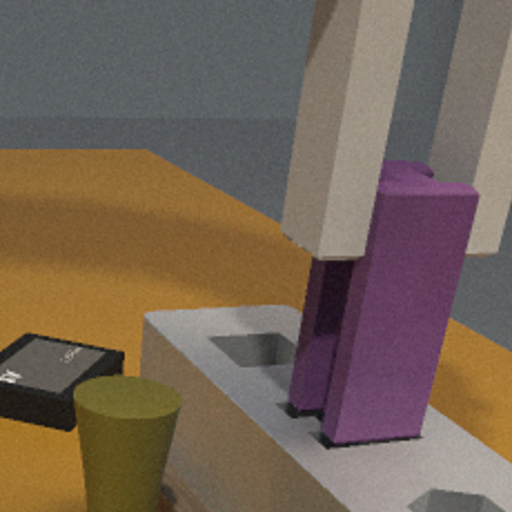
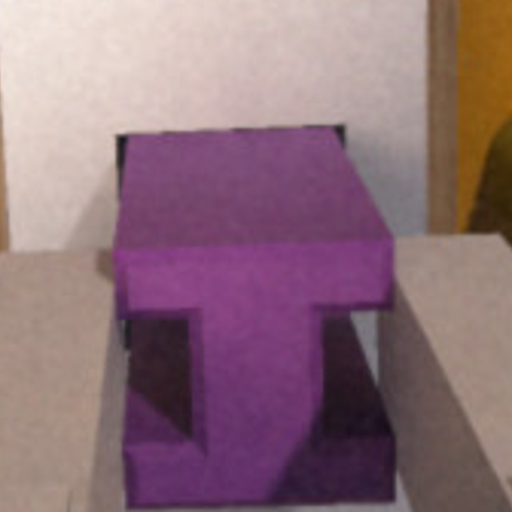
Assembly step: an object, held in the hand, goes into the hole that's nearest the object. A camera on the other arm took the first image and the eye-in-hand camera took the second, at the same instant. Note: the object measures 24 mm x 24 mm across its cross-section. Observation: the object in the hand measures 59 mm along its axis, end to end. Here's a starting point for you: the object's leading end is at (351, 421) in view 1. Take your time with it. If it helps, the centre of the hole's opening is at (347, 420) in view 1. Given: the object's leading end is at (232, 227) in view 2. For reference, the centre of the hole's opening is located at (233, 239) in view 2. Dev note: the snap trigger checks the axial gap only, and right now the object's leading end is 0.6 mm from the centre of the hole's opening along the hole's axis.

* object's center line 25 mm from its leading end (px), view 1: (372, 323)
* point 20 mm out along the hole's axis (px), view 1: (361, 342)
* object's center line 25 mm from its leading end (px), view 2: (241, 281)
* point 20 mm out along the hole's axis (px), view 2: (242, 287)
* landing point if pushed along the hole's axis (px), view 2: (232, 226)
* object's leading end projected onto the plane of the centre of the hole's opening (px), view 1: (351, 423)

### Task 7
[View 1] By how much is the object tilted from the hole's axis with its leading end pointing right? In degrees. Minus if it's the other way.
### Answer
-1

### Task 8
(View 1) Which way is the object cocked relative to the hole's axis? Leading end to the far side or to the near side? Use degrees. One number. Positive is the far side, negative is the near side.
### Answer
1

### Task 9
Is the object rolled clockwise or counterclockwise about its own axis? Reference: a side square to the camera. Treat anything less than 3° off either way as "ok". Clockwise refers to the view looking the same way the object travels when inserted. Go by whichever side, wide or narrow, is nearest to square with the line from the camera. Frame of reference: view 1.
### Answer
counterclockwise

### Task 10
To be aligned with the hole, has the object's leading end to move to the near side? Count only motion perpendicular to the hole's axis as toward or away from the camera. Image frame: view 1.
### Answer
no

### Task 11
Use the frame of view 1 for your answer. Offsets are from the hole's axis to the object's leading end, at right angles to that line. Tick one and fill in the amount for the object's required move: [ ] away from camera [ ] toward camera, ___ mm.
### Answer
Away from camera, 1.4 mm

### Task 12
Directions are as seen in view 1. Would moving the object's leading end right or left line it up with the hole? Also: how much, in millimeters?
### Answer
left, 1.0 mm

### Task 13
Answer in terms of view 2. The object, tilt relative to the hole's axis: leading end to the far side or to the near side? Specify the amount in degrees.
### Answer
far side, 2°

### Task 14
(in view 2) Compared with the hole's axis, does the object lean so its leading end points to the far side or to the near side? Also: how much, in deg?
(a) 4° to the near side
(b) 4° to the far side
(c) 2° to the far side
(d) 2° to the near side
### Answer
c
